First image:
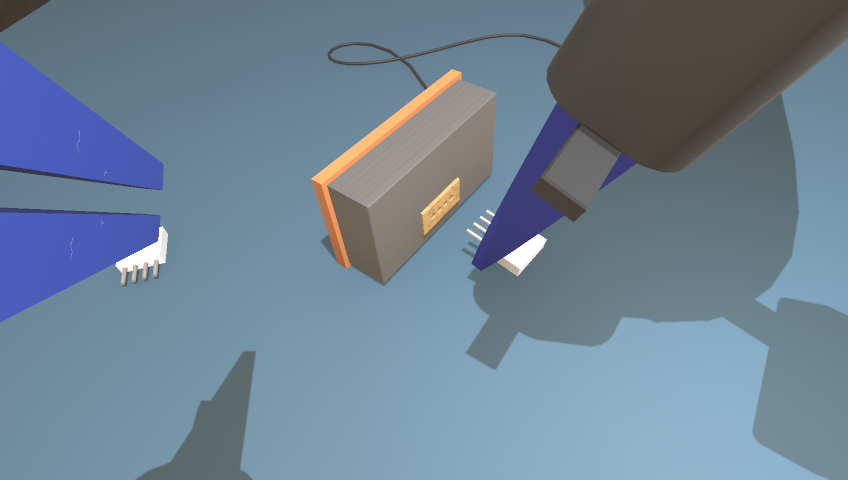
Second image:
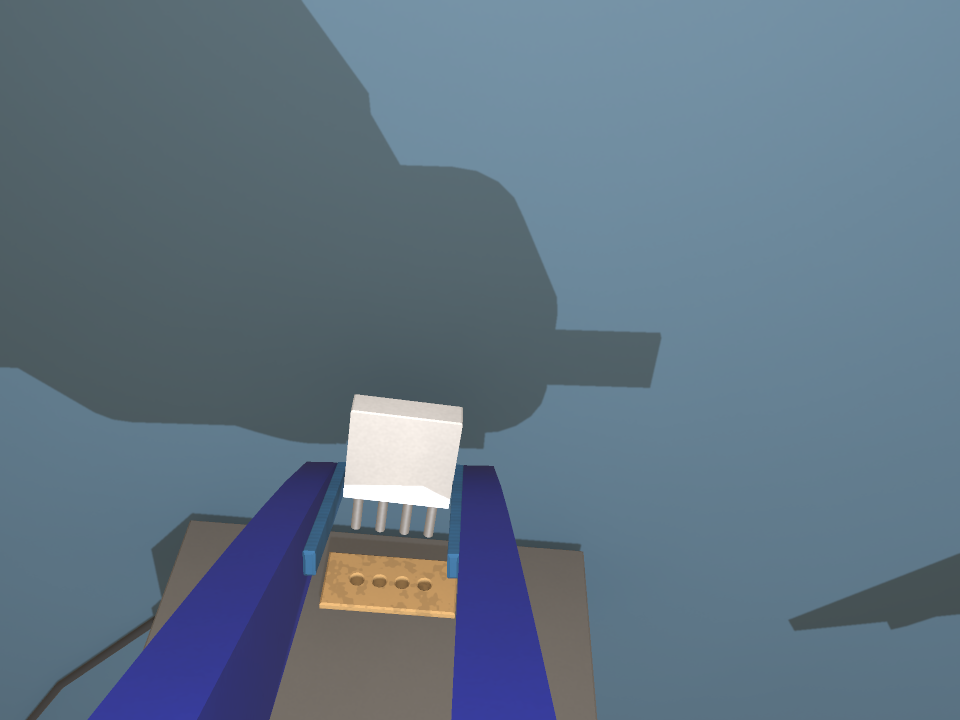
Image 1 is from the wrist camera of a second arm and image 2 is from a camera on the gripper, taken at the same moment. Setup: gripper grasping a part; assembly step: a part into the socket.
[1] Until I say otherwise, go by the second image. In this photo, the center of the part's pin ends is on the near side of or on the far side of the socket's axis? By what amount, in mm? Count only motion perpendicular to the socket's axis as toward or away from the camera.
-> Near side, 2 mm

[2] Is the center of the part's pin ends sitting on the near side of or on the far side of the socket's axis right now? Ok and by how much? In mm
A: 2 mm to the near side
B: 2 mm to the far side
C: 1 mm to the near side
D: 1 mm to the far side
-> A

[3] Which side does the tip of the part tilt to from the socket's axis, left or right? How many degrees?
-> Left, 4°

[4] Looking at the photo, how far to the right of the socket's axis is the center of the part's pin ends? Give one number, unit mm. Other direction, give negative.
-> 0

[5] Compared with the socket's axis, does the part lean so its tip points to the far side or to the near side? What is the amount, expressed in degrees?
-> Near side, 8°

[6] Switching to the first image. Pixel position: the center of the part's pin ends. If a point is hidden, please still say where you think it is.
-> [477, 220]

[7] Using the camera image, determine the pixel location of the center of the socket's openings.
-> [442, 206]

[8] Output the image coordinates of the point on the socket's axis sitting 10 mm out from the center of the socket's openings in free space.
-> [459, 215]

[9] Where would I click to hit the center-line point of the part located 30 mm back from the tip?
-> [530, 256]

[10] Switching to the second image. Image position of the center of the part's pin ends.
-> [392, 530]

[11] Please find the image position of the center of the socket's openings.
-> [390, 581]

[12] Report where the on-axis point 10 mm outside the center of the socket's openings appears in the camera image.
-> [392, 553]

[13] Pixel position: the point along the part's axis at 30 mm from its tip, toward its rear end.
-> [407, 412]

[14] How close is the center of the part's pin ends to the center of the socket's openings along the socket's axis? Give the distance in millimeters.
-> 20 mm

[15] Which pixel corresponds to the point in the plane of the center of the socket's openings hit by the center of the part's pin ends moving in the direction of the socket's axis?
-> [389, 590]

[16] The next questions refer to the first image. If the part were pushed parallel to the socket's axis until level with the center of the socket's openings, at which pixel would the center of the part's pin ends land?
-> [442, 203]
